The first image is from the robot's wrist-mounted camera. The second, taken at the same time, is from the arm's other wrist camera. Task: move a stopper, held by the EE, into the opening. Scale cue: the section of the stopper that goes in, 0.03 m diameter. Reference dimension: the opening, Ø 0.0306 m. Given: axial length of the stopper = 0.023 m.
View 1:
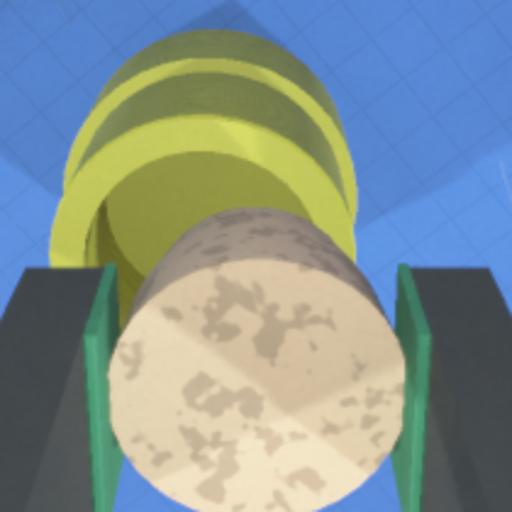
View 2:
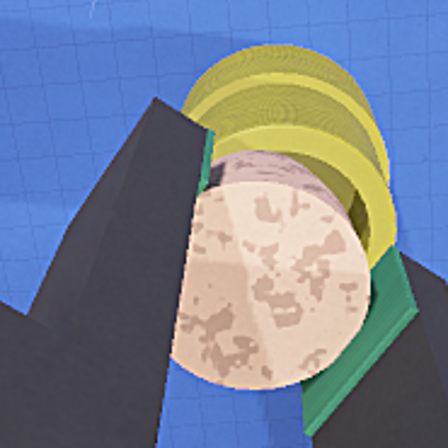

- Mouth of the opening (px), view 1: (202, 264)
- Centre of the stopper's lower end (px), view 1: (254, 299)
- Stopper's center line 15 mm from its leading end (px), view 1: (256, 359)
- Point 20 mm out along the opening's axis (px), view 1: (194, 333)
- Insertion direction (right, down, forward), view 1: [0.00, -0.34, 0.94]
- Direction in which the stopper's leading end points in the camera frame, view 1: [-0.02, -0.37, 0.93]
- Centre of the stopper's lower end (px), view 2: (255, 222)
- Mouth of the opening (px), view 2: (280, 234)
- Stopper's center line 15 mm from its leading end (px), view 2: (254, 263)
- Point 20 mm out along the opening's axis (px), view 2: (283, 295)
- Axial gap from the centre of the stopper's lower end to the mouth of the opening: 6.4 mm
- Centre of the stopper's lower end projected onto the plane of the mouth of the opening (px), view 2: (255, 205)
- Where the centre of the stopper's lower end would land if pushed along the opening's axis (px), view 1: (254, 279)

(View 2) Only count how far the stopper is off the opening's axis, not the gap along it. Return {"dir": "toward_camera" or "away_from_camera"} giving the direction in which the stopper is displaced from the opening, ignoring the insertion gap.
{"dir": "toward_camera"}

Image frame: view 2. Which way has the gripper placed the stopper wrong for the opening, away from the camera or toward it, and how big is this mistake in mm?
Toward the camera, 5.5 mm.

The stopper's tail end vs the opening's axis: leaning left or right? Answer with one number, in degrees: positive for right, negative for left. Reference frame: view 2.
0.2

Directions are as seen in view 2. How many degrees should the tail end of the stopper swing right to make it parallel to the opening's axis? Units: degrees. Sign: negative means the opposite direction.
-0.2
